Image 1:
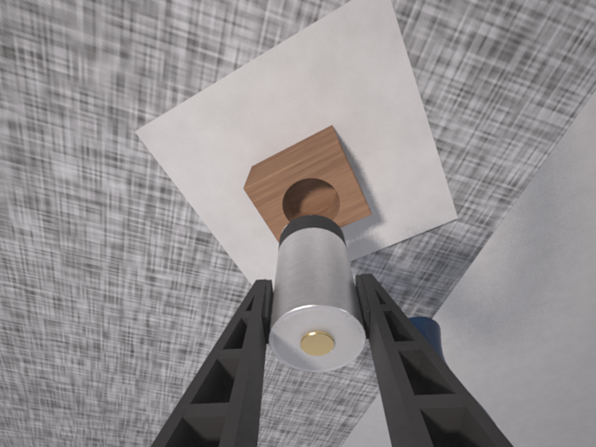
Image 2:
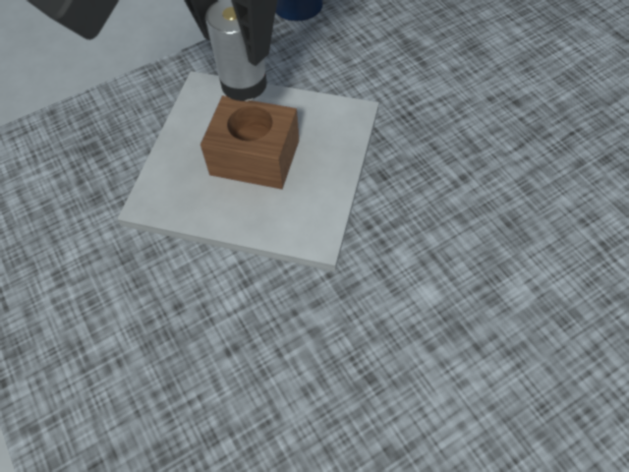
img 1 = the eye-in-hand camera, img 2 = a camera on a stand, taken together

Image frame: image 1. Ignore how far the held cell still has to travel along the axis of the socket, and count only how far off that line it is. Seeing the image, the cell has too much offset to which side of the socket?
The left
